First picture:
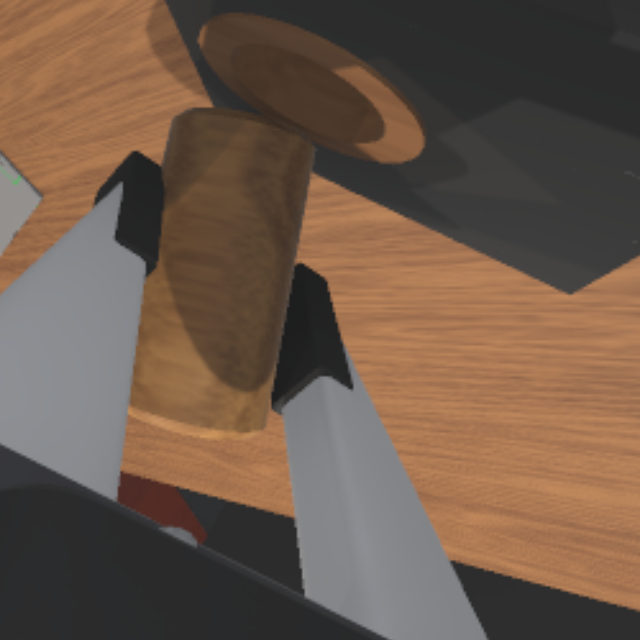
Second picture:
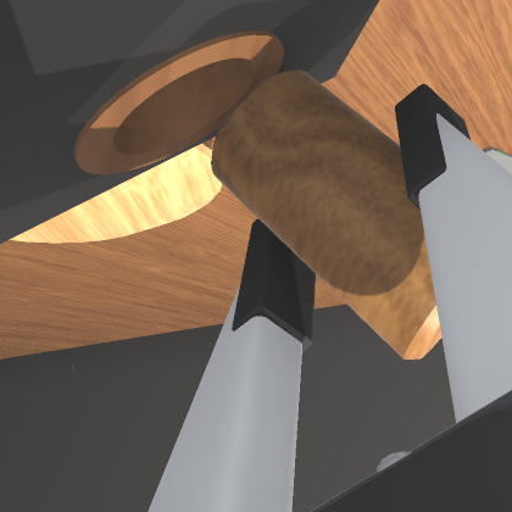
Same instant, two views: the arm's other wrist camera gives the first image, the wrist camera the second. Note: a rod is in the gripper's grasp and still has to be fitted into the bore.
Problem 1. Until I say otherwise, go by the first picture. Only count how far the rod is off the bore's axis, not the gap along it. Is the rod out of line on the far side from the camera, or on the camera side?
On the far side from the camera, 18.8 mm.

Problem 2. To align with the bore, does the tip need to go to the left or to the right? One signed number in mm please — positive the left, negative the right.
-6.9

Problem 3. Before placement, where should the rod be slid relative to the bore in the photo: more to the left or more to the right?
It should be slid more to the right.

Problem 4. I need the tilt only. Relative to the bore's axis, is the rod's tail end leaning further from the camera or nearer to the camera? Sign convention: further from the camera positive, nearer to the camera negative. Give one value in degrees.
3

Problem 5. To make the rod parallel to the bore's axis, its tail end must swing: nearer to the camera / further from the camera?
Nearer

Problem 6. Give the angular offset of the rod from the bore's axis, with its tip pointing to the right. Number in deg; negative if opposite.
-18

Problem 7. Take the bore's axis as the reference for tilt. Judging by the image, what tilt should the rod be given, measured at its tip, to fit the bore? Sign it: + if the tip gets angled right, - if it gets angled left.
18°
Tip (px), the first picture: (245, 126)
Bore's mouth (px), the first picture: (304, 95)
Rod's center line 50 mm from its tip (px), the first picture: (191, 382)
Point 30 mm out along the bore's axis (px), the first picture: (221, 242)
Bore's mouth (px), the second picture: (188, 107)
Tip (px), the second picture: (259, 121)
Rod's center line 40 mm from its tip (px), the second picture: (397, 241)
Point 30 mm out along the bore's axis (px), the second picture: (269, 240)
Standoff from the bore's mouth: 5.1 mm
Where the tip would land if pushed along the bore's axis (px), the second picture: (246, 102)
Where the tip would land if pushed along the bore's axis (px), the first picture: (257, 106)
